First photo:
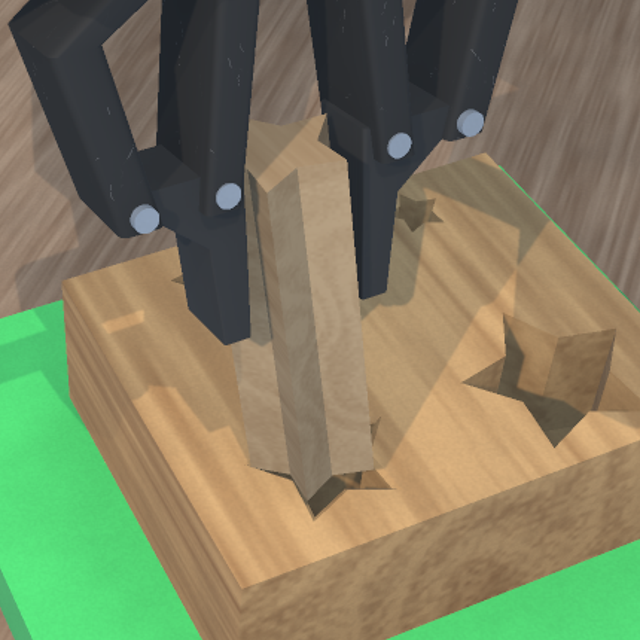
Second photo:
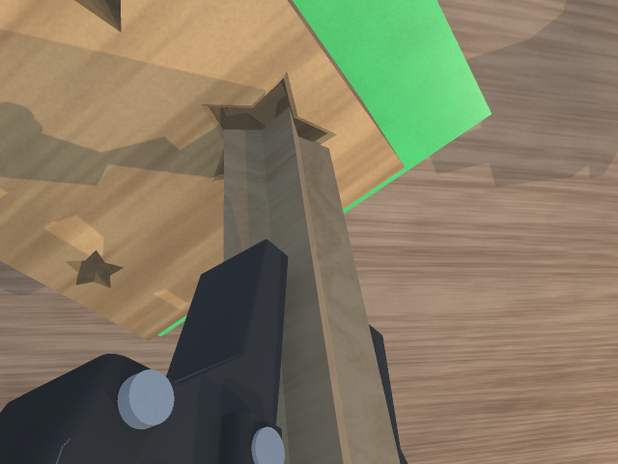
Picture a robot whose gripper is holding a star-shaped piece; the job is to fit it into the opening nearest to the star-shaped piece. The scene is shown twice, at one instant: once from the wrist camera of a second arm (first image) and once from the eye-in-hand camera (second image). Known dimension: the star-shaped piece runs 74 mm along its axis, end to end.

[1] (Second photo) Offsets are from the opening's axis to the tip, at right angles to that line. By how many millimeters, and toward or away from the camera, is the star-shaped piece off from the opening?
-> 2 mm away from the camera.
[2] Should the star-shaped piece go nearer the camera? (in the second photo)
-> Yes
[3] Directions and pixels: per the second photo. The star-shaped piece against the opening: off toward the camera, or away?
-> away
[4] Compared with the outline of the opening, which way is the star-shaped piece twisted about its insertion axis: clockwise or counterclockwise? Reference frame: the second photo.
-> It's twisted counterclockwise.
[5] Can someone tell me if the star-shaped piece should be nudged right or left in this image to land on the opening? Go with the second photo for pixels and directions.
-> It should be nudged left.
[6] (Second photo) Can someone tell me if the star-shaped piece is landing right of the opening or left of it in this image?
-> It's landing right of it.
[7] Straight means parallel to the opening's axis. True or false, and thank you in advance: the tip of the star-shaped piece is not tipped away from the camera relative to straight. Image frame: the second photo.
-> True
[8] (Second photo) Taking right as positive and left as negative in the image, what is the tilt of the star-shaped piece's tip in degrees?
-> 5°
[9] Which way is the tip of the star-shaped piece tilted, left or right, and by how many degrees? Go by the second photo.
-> Right, 5 degrees
